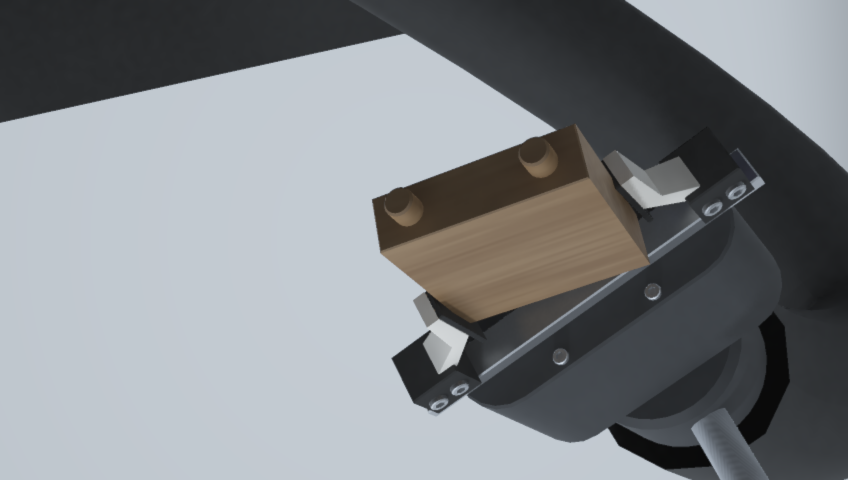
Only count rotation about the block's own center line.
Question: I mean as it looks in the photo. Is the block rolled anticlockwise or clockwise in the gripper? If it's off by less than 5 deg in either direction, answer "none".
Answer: Clockwise

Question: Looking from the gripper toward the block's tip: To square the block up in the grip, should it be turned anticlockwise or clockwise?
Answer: Clockwise

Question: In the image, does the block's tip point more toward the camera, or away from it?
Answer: Toward

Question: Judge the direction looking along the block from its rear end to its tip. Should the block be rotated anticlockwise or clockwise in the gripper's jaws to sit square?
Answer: Clockwise
